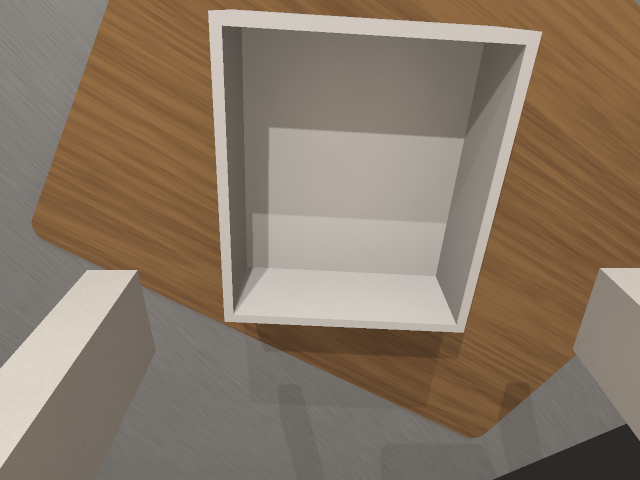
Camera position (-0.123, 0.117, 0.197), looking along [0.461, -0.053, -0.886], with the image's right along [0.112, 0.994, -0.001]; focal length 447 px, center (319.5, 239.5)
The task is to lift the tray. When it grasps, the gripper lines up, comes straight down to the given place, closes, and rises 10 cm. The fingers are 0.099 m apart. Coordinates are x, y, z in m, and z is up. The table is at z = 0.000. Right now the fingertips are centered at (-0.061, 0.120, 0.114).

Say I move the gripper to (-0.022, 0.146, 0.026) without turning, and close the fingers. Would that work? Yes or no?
Yes

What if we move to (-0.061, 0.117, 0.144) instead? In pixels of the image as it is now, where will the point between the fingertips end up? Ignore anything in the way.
(364, 414)

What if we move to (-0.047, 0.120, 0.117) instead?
(369, 363)
